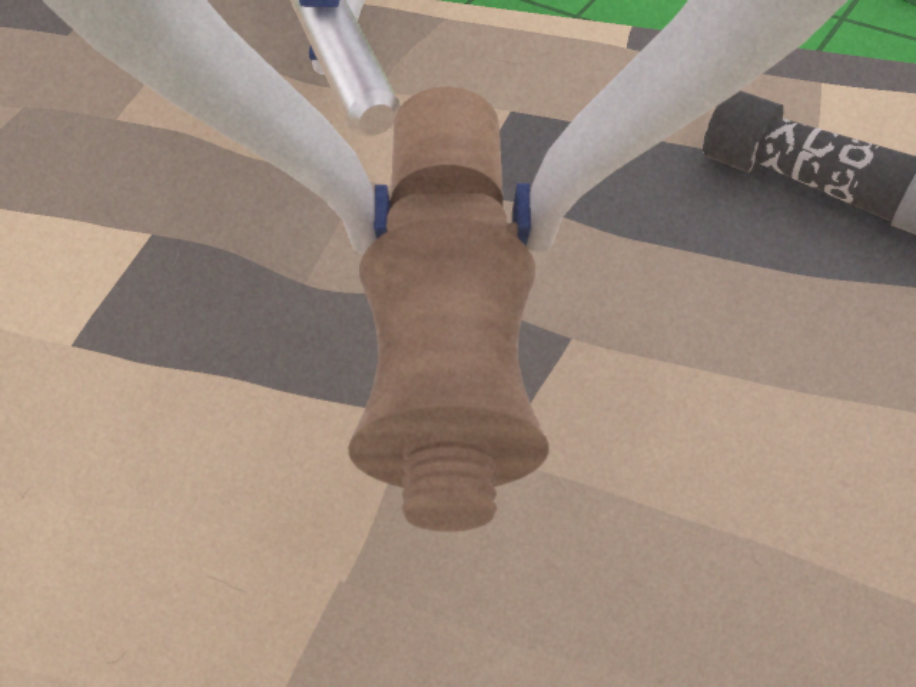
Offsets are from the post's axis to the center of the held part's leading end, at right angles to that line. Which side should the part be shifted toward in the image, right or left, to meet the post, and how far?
Left, 11.7 mm
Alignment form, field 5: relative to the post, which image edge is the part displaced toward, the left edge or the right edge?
Right edge
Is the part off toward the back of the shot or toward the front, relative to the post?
Toward the front
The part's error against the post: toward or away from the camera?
Toward
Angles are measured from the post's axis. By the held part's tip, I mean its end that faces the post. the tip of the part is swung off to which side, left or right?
right
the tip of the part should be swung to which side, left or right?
left
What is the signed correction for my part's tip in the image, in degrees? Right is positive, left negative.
-20°
